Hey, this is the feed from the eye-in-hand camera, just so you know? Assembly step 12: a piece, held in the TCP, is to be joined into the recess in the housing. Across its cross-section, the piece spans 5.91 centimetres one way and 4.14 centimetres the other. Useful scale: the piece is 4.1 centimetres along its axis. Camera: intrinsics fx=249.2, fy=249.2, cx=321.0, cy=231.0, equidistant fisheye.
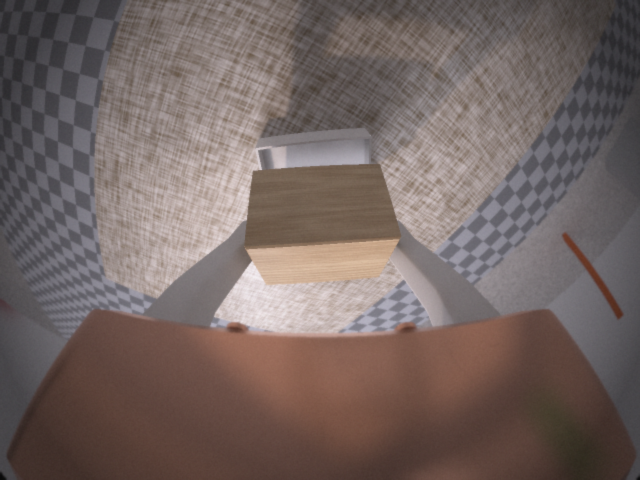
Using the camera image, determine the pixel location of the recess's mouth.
(316, 177)

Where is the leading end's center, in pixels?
(317, 193)

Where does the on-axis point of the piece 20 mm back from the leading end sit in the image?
(320, 225)

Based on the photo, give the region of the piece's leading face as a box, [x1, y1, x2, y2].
[255, 163, 377, 218]

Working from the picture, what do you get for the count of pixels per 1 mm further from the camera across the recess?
1.5

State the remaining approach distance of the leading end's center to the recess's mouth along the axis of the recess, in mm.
18.5 mm

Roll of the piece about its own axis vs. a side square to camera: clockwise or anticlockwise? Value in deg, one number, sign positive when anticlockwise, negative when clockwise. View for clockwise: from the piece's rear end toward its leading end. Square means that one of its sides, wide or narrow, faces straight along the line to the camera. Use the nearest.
-3

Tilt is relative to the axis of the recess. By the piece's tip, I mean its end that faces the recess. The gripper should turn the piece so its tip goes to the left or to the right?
So the tip goes to the left.

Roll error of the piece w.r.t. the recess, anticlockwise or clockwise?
clockwise

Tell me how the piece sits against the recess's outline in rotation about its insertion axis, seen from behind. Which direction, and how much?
Clockwise, 2 degrees

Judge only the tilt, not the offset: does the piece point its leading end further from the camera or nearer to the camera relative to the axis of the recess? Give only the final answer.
nearer

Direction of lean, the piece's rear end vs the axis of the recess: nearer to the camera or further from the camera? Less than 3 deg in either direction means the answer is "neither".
further

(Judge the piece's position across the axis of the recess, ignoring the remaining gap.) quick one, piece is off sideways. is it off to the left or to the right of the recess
to the left
